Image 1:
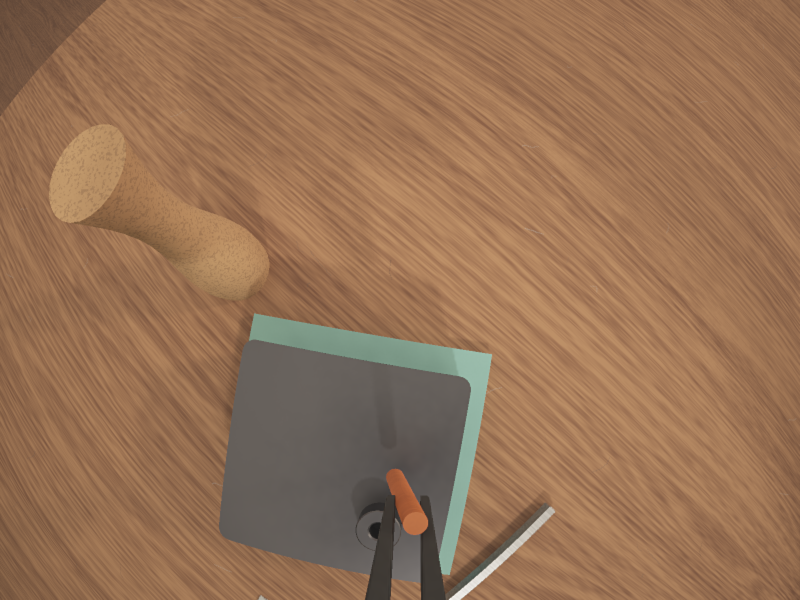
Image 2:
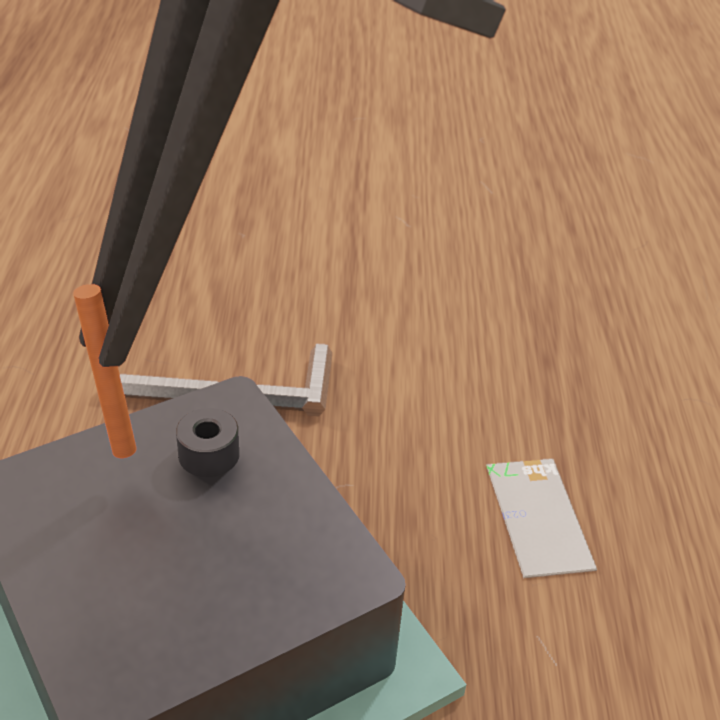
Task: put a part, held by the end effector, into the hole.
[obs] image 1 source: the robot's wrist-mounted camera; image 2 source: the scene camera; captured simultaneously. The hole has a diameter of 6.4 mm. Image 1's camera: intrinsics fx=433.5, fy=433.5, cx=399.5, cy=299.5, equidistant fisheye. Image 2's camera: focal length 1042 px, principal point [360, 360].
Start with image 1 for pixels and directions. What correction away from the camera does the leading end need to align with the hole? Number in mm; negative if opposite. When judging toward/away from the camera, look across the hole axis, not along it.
+21.6
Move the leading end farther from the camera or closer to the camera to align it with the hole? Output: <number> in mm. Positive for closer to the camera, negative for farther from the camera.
-21.6
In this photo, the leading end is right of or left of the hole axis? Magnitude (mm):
right, 2.2 mm
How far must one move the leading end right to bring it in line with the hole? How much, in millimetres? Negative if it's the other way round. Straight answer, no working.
-2.2
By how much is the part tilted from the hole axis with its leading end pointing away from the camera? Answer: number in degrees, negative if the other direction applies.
+2
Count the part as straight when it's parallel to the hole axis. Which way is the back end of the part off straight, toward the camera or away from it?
Toward the camera, by 2°.
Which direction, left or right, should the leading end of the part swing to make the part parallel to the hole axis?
right
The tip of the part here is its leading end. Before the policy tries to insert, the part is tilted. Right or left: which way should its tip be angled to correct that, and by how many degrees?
Right, 8 degrees
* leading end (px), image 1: [394, 477]
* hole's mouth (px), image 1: [378, 531]
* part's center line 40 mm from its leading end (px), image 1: [411, 514]
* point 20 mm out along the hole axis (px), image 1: [373, 554]
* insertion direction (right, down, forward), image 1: [0.03, 0.16, 0.99]
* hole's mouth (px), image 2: [207, 428]
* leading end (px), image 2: [124, 450]
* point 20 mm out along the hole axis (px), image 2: [202, 371]
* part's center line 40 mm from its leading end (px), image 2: [92, 317]
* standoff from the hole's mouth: 0.6 mm
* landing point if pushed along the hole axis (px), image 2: [124, 452]
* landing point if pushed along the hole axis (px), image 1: [394, 476]
